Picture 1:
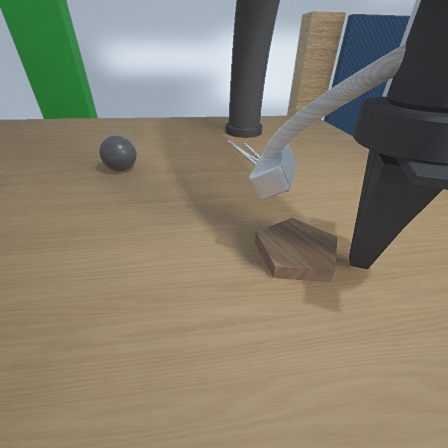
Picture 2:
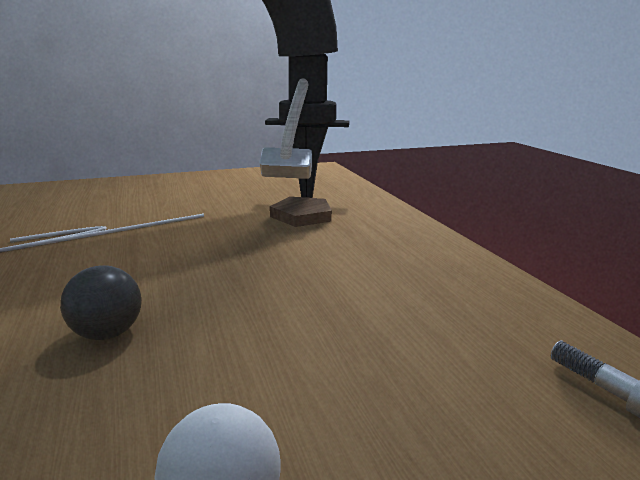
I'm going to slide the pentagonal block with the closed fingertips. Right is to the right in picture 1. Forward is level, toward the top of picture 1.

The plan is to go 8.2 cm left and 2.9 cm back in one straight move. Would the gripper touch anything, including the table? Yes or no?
Yes
